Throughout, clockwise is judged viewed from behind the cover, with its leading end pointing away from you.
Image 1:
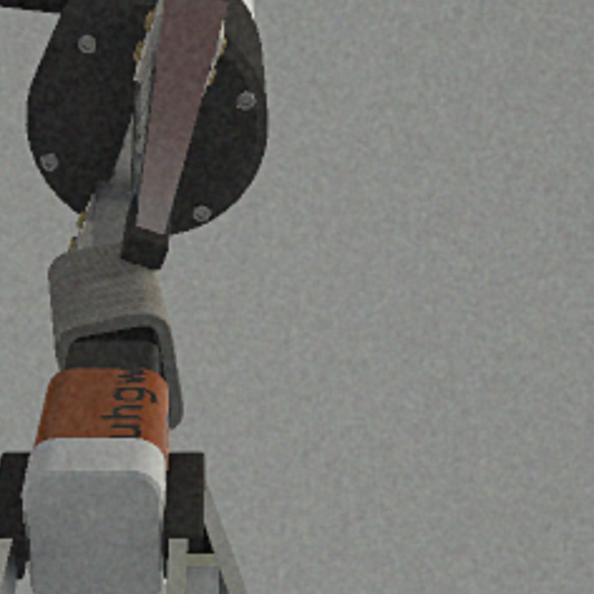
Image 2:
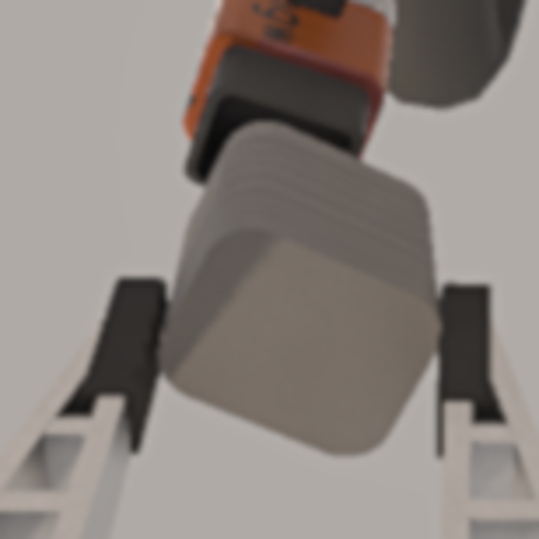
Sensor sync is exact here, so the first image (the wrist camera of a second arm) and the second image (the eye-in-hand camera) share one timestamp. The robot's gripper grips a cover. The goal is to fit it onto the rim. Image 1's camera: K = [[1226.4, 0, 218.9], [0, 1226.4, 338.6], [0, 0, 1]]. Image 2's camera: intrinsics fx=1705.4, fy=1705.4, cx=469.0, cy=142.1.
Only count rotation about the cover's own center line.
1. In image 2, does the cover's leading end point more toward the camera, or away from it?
away
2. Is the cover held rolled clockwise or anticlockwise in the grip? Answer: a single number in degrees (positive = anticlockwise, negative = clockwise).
-26.7
